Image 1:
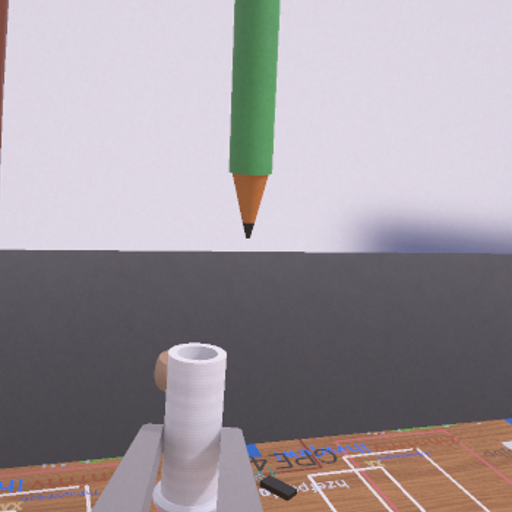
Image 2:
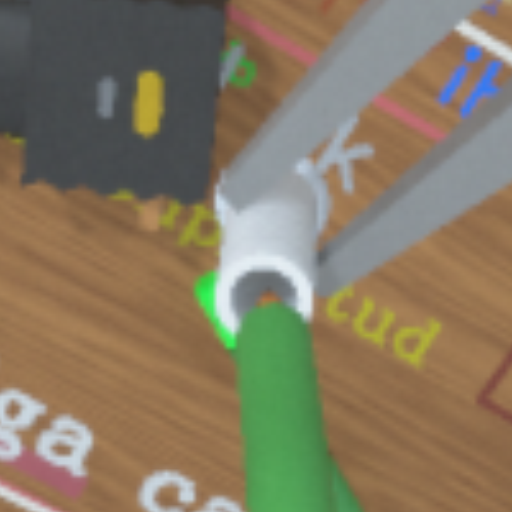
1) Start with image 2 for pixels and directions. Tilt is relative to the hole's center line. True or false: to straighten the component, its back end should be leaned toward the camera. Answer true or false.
false

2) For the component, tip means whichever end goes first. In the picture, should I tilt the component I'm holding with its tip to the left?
No

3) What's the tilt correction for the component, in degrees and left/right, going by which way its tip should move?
4° right

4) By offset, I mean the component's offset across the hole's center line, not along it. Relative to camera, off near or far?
Near

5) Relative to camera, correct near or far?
Far
